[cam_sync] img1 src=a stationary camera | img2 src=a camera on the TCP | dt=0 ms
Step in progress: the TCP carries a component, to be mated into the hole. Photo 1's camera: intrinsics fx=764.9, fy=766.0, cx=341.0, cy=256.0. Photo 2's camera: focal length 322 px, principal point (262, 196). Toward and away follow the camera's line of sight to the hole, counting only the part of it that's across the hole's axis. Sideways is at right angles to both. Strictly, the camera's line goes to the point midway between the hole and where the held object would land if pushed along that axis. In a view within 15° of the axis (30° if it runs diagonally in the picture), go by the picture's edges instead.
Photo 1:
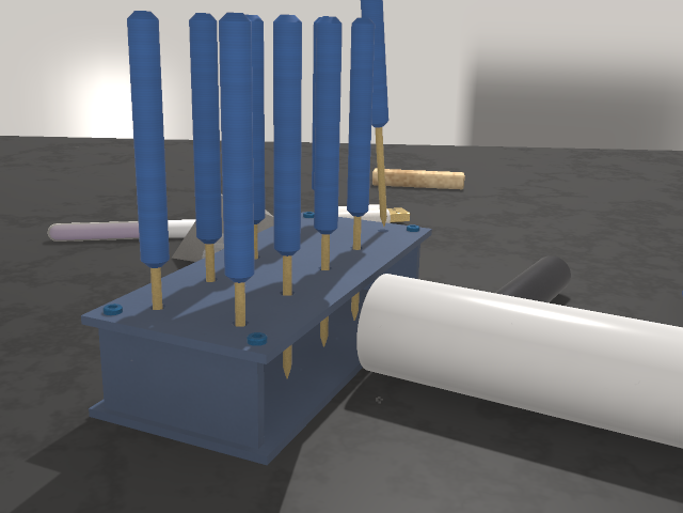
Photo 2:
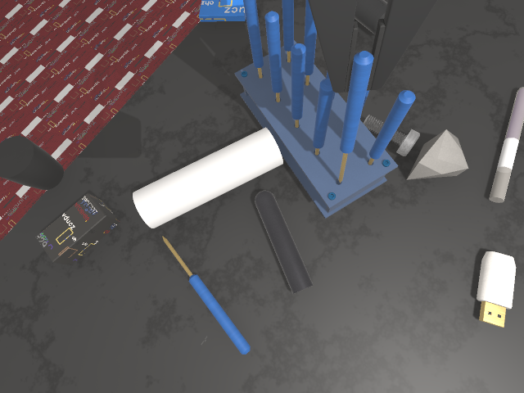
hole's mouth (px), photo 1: (383, 230)
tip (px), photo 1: (384, 226)
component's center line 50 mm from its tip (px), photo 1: (376, 88)
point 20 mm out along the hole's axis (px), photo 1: (385, 176)
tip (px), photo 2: (340, 182)
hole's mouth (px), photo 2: (338, 181)
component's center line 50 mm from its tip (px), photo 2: (349, 135)
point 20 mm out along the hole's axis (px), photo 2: (343, 169)
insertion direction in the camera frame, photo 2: [0.09, 0.31, 0.95]
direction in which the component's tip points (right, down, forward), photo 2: [0.12, 0.44, 0.89]
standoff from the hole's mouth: 1.2 mm
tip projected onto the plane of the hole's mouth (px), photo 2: (339, 183)
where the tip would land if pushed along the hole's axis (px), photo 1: (384, 230)

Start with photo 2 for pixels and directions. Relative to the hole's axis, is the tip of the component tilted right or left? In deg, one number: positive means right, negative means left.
5

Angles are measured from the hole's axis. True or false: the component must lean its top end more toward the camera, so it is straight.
True

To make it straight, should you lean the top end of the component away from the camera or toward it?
toward

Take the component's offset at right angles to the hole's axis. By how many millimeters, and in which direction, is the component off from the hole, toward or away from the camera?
0.6 mm toward the camera

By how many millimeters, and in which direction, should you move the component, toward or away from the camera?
0.6 mm away from the camera

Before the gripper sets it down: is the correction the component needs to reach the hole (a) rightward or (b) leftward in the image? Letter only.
b

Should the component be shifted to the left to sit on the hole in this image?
Yes
